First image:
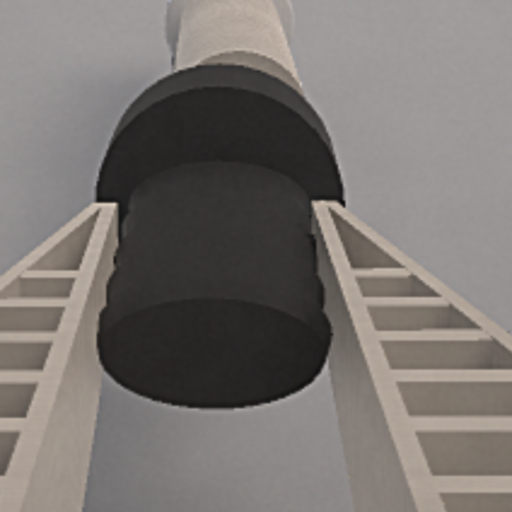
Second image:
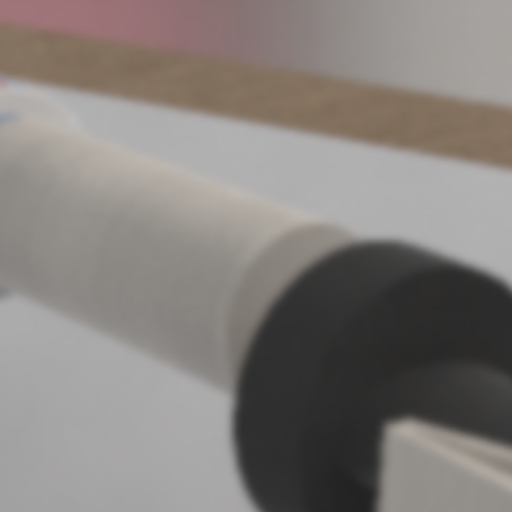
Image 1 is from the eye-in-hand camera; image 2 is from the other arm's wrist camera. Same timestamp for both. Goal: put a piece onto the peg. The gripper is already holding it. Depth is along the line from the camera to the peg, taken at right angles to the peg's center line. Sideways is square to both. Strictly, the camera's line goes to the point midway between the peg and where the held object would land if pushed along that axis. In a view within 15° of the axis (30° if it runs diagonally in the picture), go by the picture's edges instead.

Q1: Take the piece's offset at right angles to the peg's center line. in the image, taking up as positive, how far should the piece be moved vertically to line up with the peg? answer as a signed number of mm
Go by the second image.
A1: +4.7 mm
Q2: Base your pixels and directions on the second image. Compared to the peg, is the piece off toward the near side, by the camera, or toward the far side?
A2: Toward the near side, 1.1 mm.
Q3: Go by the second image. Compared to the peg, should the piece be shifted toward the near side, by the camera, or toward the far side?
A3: Toward the far side, 1.1 mm.
